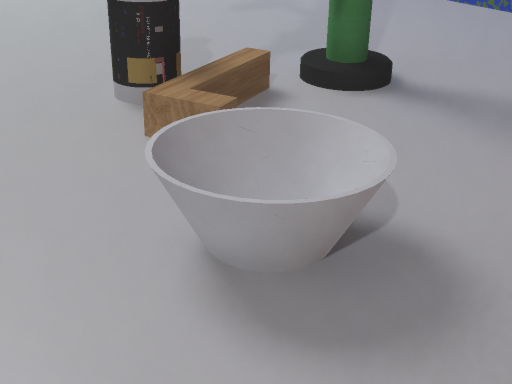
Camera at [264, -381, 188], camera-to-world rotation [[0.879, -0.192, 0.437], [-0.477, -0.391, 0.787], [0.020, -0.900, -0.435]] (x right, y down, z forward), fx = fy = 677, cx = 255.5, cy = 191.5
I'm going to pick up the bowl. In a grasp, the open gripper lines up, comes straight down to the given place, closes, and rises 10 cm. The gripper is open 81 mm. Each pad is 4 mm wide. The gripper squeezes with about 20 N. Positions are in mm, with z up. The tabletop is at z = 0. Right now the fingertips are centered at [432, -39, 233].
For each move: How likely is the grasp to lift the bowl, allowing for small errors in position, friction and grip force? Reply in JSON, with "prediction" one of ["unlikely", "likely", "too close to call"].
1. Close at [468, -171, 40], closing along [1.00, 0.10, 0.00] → {"prediction": "unlikely"}
